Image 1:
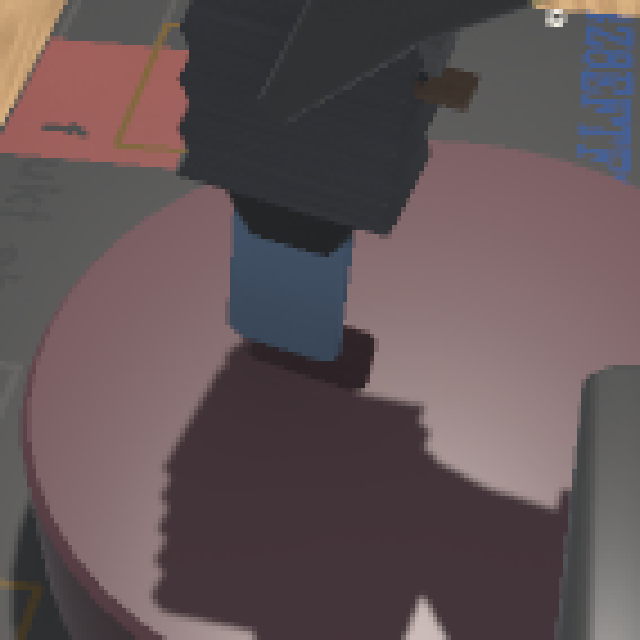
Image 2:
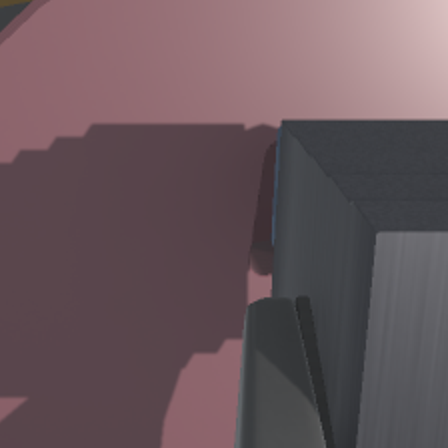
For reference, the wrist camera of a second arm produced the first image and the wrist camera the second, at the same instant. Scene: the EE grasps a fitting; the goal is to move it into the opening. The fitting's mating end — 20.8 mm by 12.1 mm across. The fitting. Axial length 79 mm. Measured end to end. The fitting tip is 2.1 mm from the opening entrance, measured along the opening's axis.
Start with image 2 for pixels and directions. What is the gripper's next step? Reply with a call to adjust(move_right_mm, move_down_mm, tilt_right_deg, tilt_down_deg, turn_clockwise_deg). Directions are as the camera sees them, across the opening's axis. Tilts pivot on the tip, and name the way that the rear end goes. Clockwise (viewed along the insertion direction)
adjust(-0.8, 5.4, -1, -6, 7)
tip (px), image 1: (291, 329)
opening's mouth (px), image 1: (319, 347)
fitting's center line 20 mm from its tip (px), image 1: (299, 245)
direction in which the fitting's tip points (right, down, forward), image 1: [-0.12, 0.72, 0.69]
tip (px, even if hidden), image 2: (308, 183)
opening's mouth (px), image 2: (299, 213)
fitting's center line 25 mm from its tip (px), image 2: (343, 228)
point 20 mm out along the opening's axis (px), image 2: (323, 238)
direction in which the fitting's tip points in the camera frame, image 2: [0.00, -0.33, 0.94]
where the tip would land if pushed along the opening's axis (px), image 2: (306, 181)
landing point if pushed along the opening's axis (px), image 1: (292, 337)
